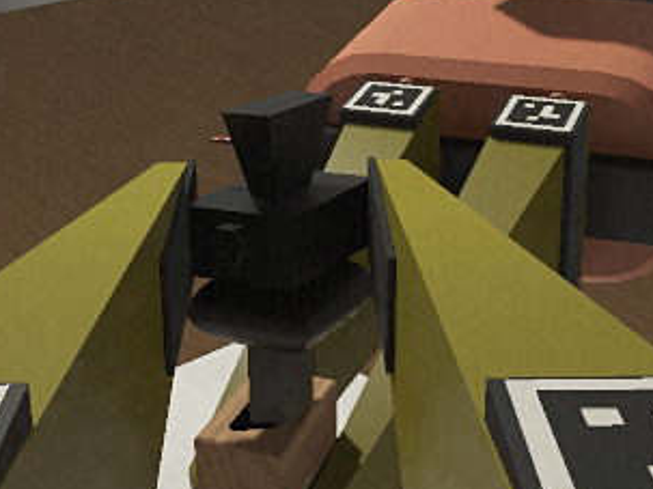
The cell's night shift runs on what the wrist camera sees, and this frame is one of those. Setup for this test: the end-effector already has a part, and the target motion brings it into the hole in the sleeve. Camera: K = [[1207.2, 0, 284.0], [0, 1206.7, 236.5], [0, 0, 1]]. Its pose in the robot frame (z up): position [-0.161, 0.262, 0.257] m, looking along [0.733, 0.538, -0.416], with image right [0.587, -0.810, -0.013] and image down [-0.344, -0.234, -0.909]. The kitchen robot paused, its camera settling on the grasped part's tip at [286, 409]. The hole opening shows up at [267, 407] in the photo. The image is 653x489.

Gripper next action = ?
Tilt the part's rear end 8° toward the camera, pivoting on its tip. Roll it 5° counterclockwise, as seen from its rear end. Move the part 2.7 mm left and 2.4 mm away from the camera. Then slide it straight in.
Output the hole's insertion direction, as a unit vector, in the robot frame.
[0.01, -0.02, -1.00]
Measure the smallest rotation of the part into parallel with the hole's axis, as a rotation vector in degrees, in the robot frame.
[4, -7, 0]
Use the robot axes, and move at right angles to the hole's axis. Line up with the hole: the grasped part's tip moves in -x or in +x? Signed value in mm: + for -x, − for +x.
-0.3
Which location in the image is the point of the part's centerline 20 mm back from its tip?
[283, 276]
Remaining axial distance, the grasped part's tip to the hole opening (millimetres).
1.0 mm
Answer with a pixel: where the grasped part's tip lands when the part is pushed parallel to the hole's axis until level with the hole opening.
[286, 415]
